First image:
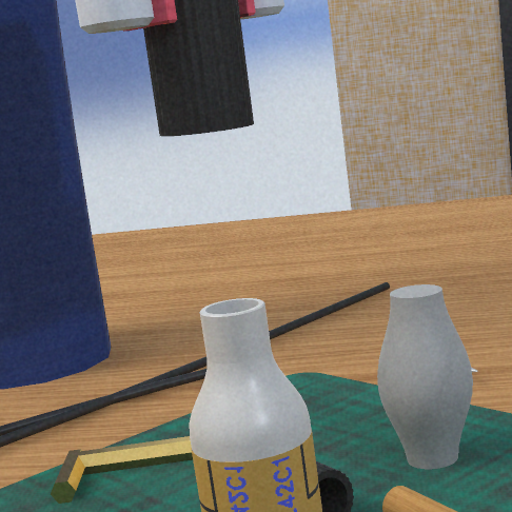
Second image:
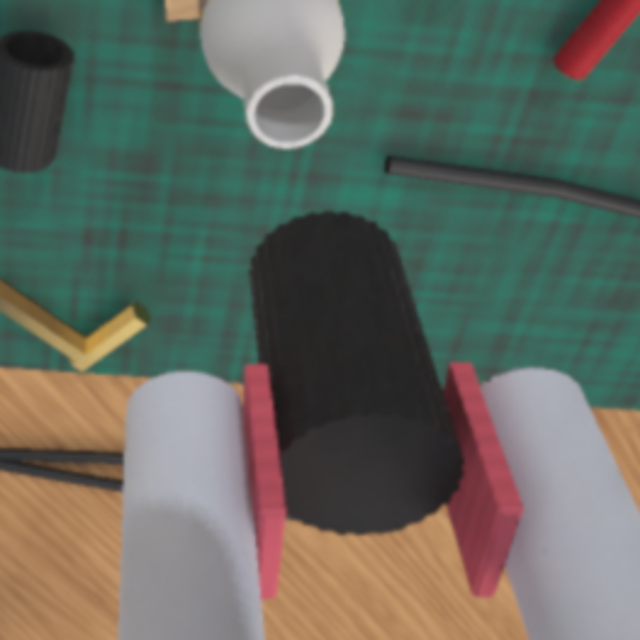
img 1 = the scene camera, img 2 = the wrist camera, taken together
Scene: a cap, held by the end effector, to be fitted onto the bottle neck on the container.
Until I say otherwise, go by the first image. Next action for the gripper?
It's lined up and straight, so slide it straight on.
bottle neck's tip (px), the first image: [232, 306]
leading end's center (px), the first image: [206, 129]
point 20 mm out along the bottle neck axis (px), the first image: [218, 216]
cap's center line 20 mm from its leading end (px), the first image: [193, 31]
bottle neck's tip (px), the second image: [289, 113]
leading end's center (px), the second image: [324, 269]
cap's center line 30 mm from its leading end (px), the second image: [365, 466]
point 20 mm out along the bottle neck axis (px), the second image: [305, 186]
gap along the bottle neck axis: 38.3 mm
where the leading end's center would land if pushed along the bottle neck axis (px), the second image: [289, 112]
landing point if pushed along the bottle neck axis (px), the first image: [233, 306]
